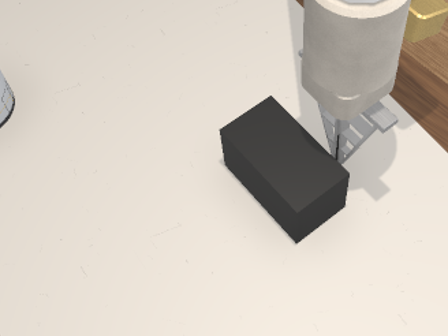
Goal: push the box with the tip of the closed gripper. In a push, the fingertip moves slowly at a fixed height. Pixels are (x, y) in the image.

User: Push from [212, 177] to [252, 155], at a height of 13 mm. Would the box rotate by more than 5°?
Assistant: Yes
